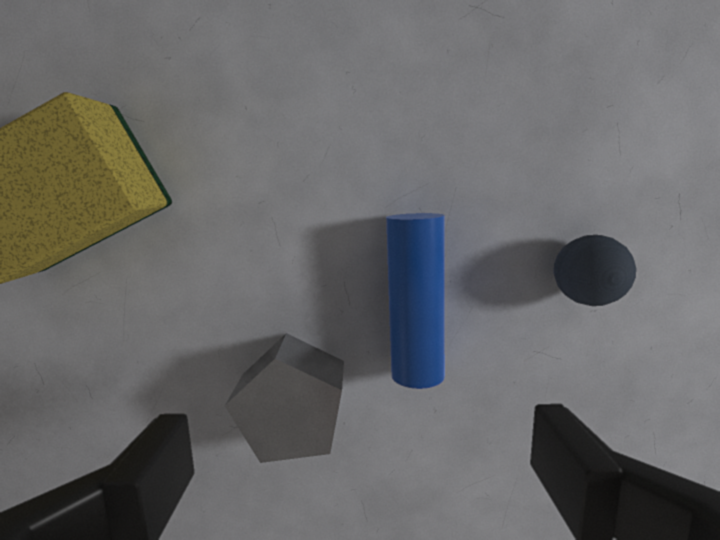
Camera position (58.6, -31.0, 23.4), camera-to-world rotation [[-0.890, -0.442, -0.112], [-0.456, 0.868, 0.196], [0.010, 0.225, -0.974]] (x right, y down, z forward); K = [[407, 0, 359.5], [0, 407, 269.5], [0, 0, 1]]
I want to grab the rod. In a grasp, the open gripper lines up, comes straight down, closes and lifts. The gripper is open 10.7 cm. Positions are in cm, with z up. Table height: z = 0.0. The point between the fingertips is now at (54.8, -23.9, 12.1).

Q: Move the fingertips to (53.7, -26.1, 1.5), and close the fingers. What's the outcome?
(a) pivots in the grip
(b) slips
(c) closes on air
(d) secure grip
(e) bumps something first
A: d

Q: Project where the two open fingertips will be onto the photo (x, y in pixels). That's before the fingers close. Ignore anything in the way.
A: (298, 299) and (489, 294)

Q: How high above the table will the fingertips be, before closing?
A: 1.5 cm
